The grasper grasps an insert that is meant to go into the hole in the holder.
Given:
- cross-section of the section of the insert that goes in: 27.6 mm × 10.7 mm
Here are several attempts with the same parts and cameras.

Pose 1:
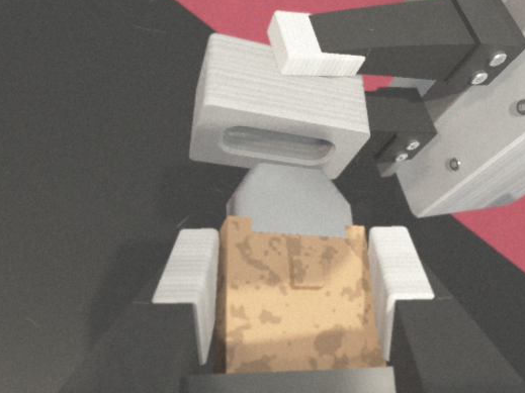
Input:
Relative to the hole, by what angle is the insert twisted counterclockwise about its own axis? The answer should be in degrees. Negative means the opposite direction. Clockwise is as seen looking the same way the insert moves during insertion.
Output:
-1

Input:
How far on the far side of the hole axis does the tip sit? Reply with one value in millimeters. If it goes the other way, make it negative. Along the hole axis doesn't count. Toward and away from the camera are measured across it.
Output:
-6

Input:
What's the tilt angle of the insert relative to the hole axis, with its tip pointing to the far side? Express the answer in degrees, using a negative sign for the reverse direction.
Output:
1

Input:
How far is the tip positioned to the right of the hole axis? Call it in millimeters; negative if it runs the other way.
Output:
2

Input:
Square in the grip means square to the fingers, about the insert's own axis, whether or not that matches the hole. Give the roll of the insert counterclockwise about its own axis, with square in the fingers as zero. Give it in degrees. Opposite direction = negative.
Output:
-20
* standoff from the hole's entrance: 11 mm

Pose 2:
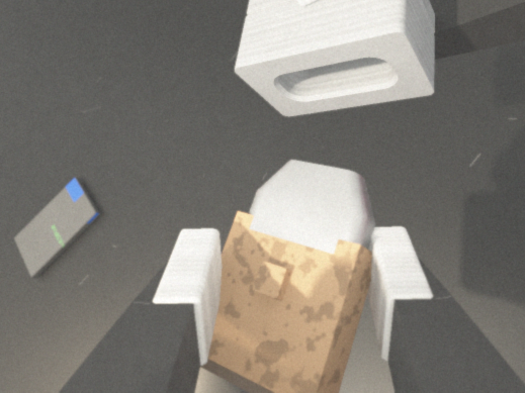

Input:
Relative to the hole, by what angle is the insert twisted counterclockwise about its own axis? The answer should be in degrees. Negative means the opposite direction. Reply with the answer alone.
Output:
-3

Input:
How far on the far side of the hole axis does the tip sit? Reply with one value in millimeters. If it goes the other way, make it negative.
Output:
2

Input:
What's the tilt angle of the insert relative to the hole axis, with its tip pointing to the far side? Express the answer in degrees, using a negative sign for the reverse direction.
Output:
-7

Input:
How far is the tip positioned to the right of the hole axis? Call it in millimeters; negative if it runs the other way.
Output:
1

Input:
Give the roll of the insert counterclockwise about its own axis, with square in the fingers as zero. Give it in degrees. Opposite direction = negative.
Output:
29
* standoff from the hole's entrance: 22 mm

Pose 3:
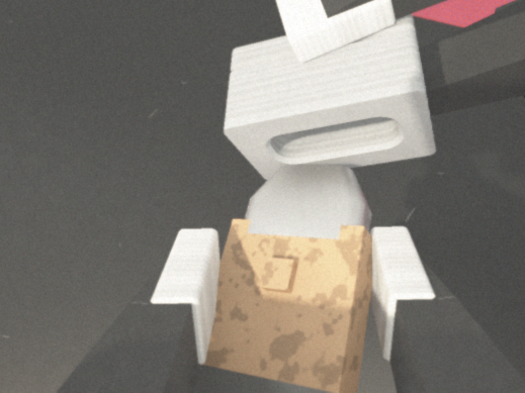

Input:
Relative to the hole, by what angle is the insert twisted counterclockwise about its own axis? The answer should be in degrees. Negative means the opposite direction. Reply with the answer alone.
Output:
3

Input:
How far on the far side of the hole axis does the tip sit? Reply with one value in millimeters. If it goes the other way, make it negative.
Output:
8

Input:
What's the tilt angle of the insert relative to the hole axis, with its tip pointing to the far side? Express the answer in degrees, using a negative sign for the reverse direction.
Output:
-3

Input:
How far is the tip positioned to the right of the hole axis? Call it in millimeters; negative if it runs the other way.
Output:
-4

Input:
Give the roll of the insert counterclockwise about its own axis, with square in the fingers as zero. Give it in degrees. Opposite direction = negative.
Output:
24
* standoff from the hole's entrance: 3 mm

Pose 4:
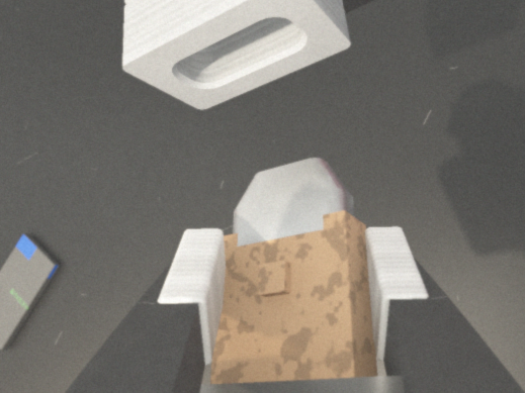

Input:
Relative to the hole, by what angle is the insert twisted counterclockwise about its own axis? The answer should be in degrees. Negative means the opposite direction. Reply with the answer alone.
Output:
-1

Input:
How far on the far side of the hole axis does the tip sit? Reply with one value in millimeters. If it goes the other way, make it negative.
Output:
18

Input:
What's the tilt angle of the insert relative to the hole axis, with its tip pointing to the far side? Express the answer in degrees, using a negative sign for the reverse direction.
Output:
5

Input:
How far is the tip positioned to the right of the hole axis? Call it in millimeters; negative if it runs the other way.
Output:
9

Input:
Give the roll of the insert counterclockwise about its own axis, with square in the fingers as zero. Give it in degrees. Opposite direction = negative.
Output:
31
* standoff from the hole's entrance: 19 mm

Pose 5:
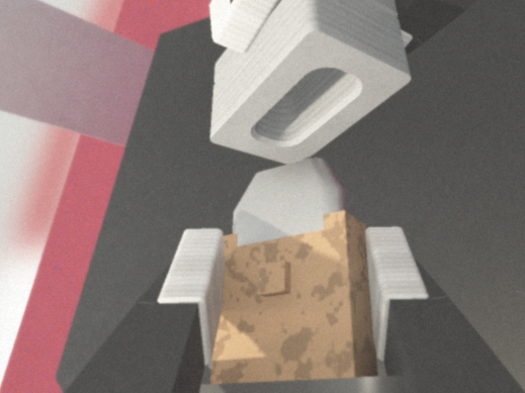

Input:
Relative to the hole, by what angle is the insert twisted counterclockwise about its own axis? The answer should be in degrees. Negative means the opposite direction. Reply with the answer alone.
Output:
-26

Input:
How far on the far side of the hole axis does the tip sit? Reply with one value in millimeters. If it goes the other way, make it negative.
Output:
13

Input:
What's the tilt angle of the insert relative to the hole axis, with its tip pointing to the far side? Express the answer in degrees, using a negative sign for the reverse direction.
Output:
-2

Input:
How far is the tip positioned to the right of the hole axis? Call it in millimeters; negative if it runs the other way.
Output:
-3

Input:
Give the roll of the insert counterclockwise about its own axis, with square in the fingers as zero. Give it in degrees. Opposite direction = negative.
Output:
31
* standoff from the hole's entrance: 7 mm

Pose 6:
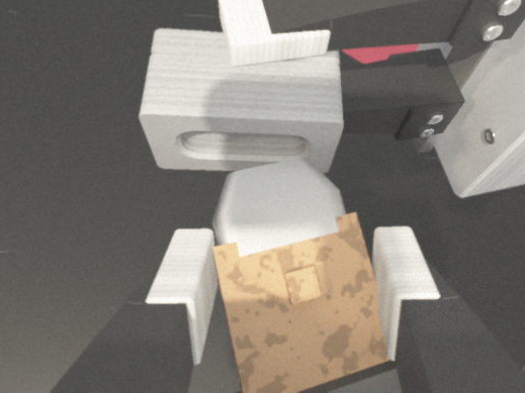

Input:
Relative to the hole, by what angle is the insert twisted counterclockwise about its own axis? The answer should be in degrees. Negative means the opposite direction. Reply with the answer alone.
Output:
-3

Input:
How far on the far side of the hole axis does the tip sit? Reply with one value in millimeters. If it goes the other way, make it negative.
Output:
-1

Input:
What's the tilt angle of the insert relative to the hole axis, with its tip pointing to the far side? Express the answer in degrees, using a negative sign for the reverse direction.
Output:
-12

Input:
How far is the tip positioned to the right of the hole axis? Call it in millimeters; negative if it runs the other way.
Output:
5

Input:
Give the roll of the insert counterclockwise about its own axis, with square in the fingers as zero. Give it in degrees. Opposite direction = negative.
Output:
-10
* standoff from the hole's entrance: 6 mm

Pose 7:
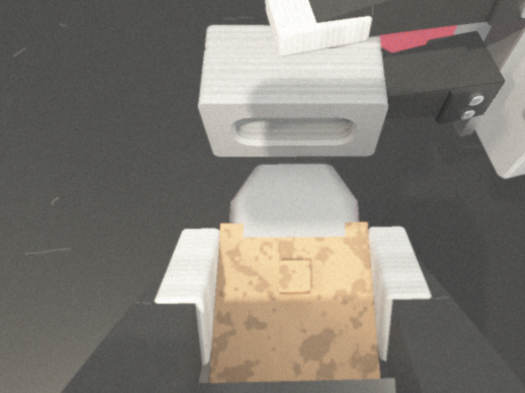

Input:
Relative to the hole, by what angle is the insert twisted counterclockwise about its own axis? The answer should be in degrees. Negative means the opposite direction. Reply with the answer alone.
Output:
0

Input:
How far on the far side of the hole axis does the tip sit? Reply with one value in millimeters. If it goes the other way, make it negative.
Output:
0

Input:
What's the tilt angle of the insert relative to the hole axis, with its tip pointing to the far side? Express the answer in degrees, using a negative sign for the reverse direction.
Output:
0

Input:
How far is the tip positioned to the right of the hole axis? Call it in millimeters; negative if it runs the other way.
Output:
0

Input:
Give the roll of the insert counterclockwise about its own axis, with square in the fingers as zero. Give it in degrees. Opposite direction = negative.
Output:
0
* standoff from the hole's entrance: 10 mm

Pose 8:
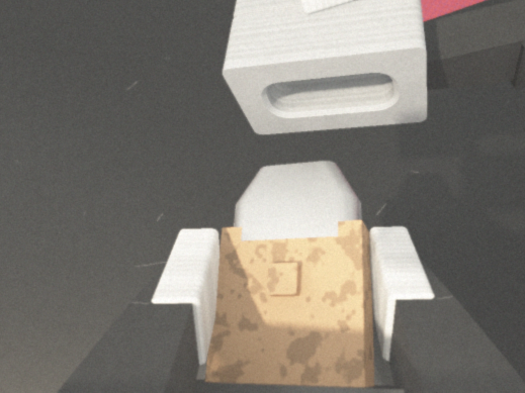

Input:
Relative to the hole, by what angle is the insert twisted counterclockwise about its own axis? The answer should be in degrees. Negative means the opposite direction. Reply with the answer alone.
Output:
4

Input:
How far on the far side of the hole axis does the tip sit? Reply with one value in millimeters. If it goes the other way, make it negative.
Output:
12

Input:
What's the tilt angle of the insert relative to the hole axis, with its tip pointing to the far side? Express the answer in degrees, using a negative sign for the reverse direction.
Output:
-6

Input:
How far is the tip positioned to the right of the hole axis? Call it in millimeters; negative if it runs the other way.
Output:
-6

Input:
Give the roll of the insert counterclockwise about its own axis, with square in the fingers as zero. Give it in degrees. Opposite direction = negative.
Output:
18
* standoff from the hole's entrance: 12 mm
